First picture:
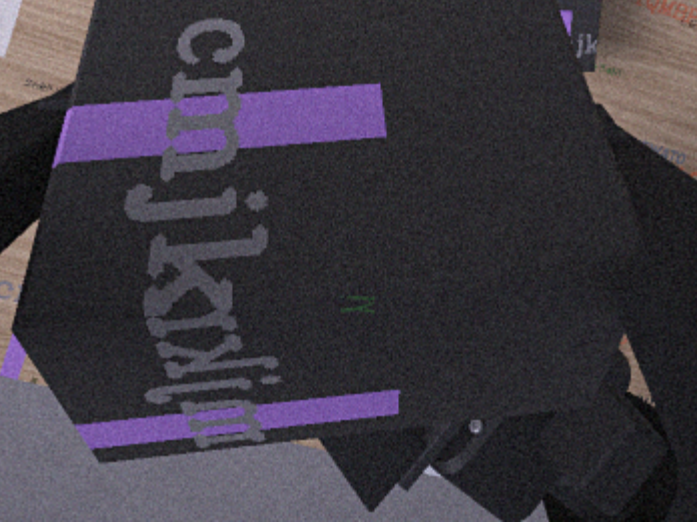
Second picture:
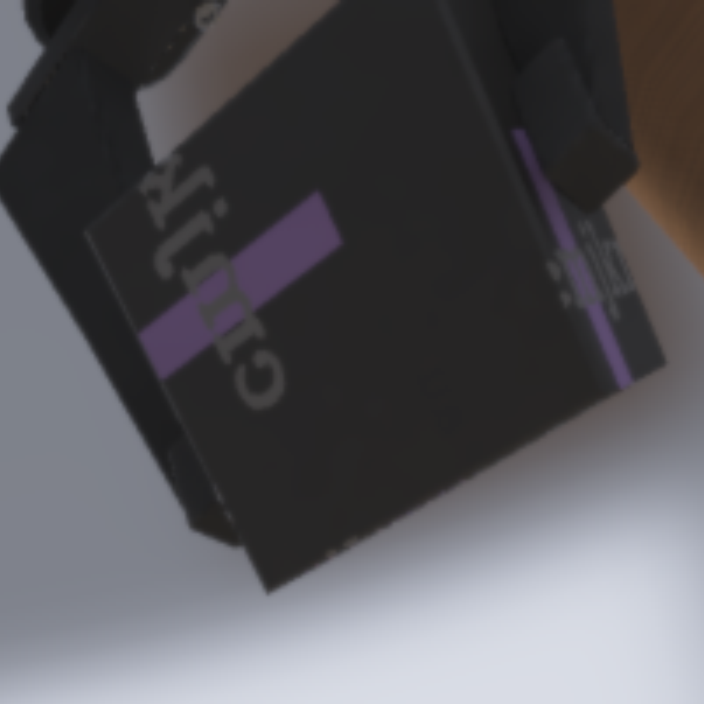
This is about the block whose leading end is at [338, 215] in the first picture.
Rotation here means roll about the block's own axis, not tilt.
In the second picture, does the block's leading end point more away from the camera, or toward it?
Toward
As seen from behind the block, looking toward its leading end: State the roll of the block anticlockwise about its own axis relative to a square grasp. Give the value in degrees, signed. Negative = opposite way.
10
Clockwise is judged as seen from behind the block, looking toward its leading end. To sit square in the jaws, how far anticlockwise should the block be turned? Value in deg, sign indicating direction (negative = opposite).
-10
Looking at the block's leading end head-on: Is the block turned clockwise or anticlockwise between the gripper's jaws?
Clockwise
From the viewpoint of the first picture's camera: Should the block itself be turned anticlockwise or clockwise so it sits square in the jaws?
Clockwise
